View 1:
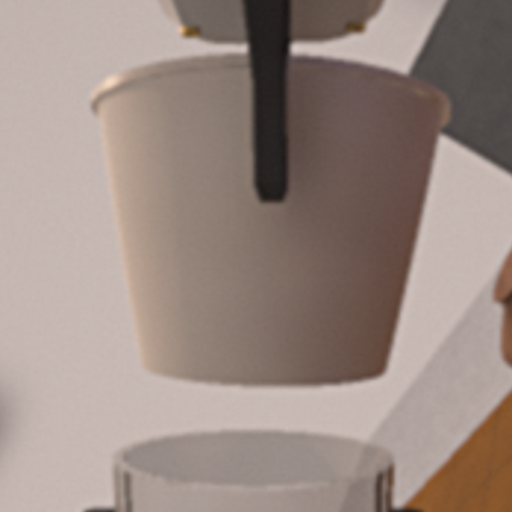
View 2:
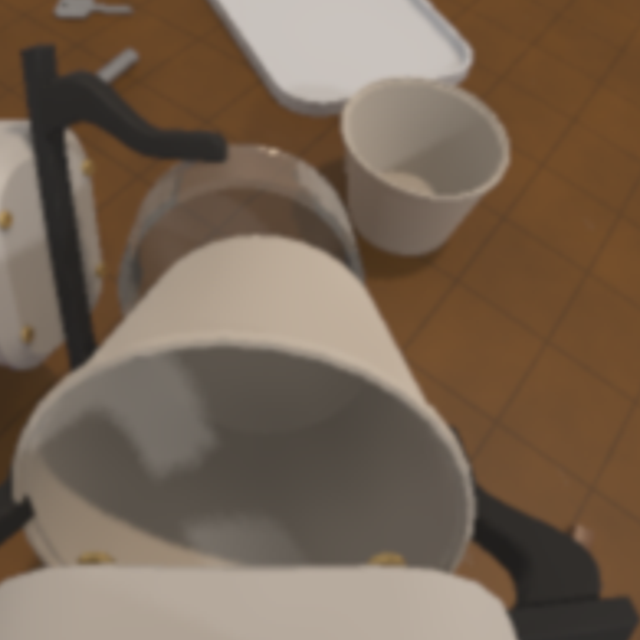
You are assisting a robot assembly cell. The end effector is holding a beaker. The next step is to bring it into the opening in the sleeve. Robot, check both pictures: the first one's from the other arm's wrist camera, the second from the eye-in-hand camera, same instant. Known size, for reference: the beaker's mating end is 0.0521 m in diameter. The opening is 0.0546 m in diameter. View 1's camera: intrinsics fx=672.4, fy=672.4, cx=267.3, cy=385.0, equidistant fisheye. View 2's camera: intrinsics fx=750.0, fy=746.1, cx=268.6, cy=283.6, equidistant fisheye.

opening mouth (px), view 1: [253, 453]
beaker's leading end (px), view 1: [264, 364]
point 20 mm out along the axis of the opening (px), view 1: [253, 358]
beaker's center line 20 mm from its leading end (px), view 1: [266, 269]
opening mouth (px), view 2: [241, 294]
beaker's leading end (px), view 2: [260, 343]
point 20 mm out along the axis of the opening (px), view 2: [240, 339]
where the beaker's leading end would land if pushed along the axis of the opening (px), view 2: [259, 302]
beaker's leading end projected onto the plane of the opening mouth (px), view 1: [263, 449]
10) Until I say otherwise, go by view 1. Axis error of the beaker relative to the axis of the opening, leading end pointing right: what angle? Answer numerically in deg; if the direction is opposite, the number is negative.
-1
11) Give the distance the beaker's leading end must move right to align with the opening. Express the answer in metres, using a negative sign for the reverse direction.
-0.0022
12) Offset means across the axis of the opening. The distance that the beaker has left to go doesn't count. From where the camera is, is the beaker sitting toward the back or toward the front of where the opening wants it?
back
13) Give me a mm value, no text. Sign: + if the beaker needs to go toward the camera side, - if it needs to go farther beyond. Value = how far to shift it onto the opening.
4.4
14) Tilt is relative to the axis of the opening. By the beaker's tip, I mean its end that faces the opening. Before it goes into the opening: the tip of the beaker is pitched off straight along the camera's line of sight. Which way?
Away from the lens
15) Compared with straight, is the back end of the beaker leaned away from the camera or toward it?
Toward the camera
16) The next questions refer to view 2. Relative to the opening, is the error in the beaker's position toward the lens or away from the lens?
Away from the lens
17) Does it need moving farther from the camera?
No.
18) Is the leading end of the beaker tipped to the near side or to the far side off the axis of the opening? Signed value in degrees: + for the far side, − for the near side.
-1
